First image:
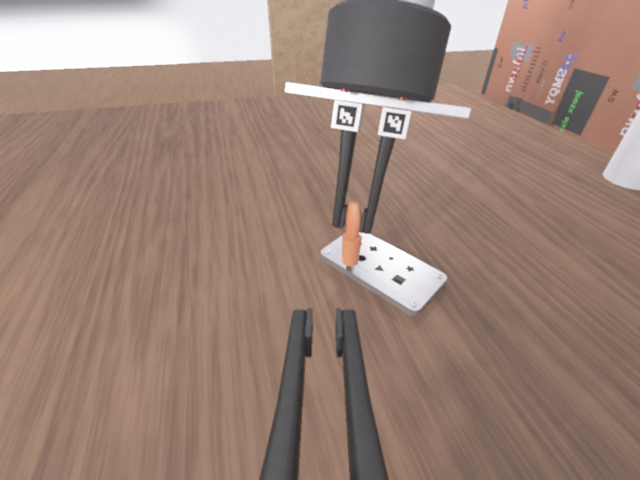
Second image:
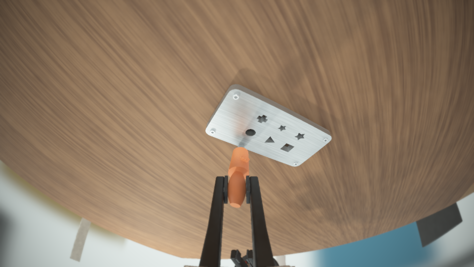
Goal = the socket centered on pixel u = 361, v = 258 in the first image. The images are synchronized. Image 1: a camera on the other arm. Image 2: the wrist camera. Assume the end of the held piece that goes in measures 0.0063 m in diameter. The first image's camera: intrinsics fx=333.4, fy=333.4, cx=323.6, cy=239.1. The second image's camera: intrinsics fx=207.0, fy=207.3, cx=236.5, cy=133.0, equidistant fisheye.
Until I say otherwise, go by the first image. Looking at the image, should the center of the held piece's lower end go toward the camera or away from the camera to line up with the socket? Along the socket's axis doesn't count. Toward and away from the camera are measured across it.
away

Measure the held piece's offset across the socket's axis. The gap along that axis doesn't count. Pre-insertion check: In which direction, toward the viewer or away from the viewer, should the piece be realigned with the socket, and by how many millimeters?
Away from the viewer, 16 mm

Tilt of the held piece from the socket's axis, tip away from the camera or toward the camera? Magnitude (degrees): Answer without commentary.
toward, 10 deg

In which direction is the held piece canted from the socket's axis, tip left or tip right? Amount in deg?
right, 1 deg

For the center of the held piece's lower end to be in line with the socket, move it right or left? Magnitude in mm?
right, 9 mm

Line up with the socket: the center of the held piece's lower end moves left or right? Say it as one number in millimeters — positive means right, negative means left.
+9
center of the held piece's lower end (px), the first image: (349, 269)
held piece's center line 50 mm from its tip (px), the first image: (353, 210)
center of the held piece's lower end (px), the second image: (241, 147)
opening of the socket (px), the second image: (250, 132)
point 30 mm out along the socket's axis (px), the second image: (250, 165)
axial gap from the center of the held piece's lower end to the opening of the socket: 1 mm
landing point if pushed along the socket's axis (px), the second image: (241, 146)
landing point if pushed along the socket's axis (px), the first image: (349, 270)
